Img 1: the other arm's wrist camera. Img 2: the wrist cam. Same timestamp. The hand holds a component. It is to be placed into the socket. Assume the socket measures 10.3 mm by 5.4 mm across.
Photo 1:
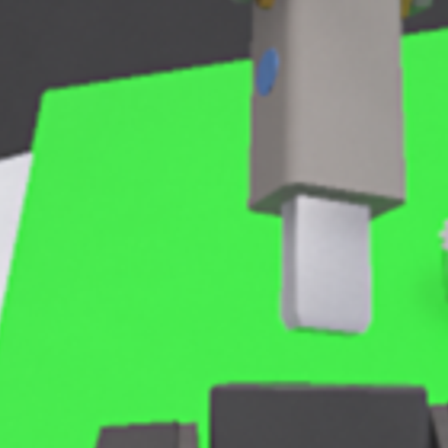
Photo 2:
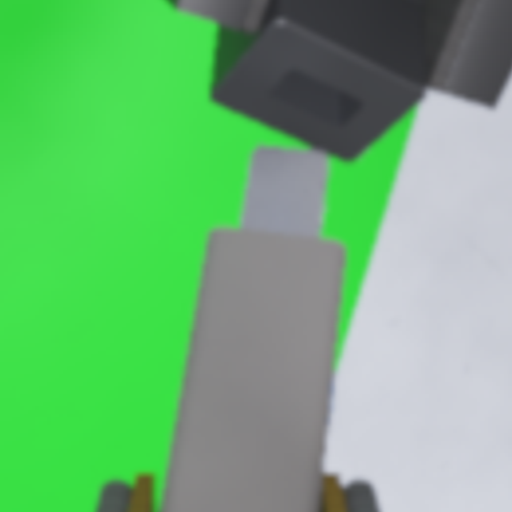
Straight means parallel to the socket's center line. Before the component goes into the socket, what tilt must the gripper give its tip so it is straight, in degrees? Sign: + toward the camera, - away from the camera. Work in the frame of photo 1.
-9°

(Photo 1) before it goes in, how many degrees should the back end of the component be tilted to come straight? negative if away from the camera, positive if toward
+9°

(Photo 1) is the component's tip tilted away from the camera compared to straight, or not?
no

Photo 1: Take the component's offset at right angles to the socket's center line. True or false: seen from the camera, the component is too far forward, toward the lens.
False

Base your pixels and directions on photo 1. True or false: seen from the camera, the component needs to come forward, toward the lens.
True
